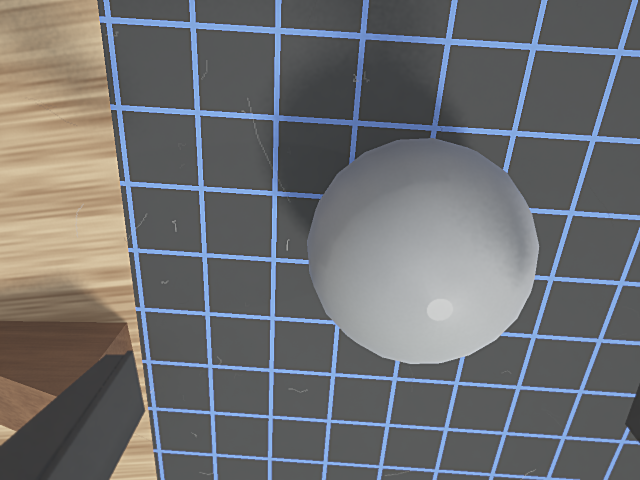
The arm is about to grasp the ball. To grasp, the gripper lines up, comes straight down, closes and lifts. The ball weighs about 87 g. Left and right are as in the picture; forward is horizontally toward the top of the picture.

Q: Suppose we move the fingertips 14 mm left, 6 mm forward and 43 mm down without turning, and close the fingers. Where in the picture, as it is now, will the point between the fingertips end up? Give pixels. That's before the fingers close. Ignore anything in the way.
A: (317, 260)

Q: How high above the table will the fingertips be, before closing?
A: 44 mm

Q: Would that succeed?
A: No.

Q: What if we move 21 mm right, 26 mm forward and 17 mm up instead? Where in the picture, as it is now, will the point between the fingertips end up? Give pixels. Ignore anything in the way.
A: (563, 326)

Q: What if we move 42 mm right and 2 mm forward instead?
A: (605, 386)

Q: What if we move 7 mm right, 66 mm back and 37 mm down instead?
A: (383, 465)

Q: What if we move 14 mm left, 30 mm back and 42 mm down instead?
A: (320, 367)

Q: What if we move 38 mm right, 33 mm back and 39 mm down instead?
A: (494, 385)

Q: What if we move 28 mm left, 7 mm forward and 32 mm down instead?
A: (262, 274)

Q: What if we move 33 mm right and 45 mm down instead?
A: (486, 279)

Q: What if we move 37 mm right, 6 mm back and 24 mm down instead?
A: (523, 340)
